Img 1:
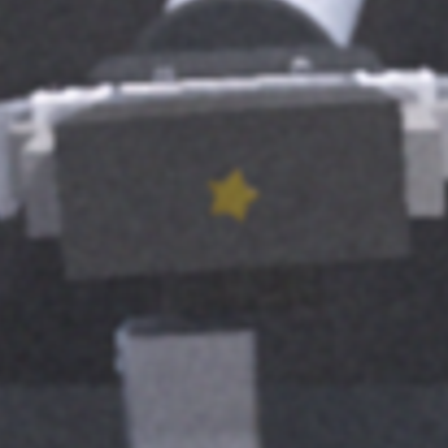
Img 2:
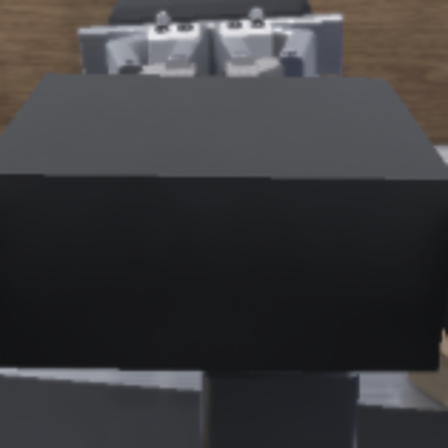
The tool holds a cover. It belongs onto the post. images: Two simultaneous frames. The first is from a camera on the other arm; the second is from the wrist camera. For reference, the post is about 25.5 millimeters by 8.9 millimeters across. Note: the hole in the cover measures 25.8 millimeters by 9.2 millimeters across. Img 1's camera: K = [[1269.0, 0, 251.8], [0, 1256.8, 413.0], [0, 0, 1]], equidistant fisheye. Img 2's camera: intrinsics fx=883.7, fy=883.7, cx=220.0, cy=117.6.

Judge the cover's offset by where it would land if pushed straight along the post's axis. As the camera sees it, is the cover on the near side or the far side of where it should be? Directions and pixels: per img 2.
the near side

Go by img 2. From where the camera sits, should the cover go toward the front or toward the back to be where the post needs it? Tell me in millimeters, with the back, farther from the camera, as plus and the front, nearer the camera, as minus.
+2 mm

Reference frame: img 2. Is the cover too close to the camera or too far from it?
Too close

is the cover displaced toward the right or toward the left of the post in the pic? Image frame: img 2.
toward the left

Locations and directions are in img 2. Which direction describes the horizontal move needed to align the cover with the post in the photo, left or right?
Right

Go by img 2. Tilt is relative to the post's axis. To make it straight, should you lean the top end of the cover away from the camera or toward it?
away

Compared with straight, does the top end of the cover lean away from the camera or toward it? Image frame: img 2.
toward

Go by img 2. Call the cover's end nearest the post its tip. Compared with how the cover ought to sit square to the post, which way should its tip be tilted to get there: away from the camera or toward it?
Toward it
